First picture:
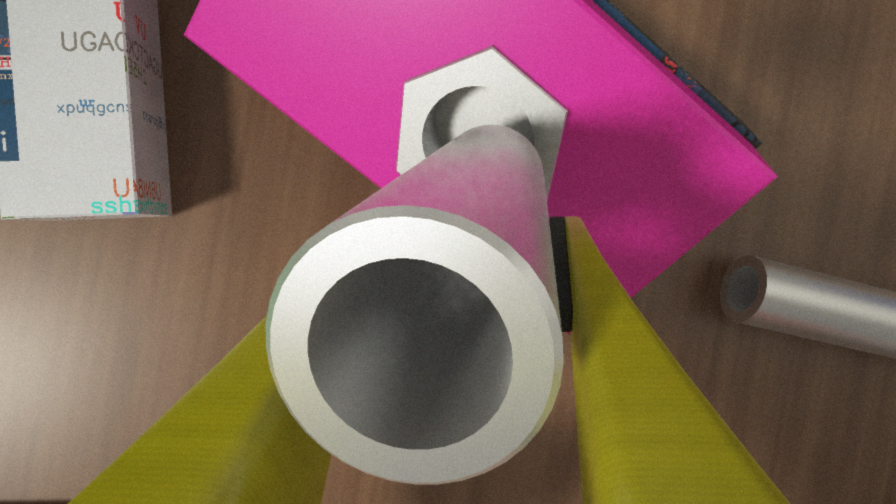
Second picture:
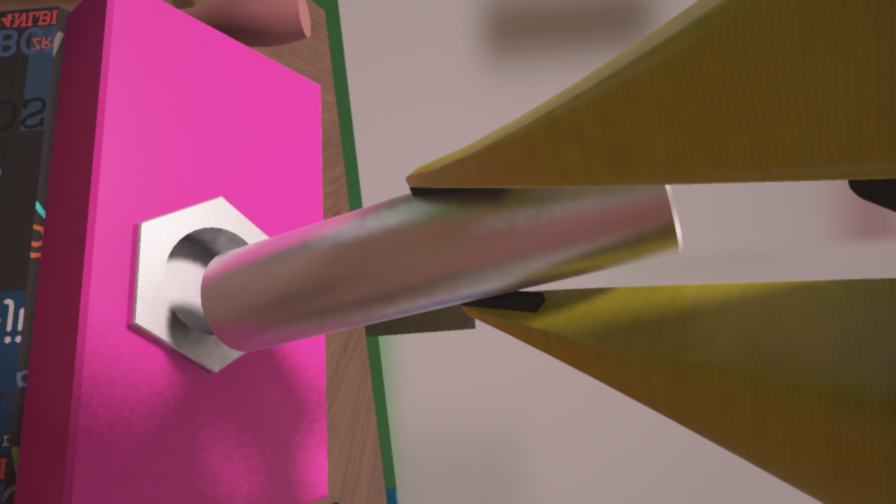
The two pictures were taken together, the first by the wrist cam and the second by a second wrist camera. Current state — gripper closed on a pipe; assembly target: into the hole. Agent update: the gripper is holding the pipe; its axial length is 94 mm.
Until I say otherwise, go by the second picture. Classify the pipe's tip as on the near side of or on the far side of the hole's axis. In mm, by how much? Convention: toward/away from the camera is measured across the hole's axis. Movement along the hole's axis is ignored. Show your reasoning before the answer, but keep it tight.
The second picture: tip at [242, 300], hole at [219, 280]
The first picture: tip at [490, 178], hole at [477, 143]
Let g be the gap along the axis, d the offset away from the second picture's camera, and s the offset downward in the second picture
s ≈ 6.0 mm
In the second picture it looks 3.6 mm out along the axis: 0.55 g + 0.83 d - 0.03 s = 3.6
In the first picture it looks 5.8 mm out along the axis: 0.33 g - 0.94 d - 0.04 s = 5.8
Solving: g = 10.8 mm, d = -2.6 mm
Final answer: Near side, 2.6 mm
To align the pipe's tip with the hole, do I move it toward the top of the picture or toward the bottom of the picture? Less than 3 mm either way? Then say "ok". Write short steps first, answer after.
Tip at [242, 300], hole at [219, 280]
Gap along the axis ≈ 10.8 mm
Pushed straight in, it lands at [215, 306]
Its miss has a component of 24.4 px toward the bottom of the picture
Scale that way ≈ 4.05 px/mm
Offset = 24.4 / 4.05 = 6.0 mm
Final answer: Up
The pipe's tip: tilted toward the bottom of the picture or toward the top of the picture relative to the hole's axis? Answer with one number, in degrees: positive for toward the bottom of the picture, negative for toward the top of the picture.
2
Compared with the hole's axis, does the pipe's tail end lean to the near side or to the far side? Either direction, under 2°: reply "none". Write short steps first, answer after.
Tip at [242, 300]
50 mm back along its center line: [434, 247]
If it were straight, that would be at [410, 263]
The difference has a component of 32.7 px to the far side
At about 3.02 px/mm, that's 32.7 / 3.02 = 10.8 mm
Its tail end leans asin(10.8 / 50) = 12° that way, so its tip points to the near side
Final answer: Far side
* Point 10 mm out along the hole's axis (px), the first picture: [470, 156]
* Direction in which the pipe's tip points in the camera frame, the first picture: [0.14, -0.27, 0.95]
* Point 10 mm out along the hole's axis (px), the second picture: [243, 274]
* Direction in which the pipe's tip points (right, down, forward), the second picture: [-0.91, 0.24, 0.34]
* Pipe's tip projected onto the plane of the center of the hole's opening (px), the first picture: [495, 162]
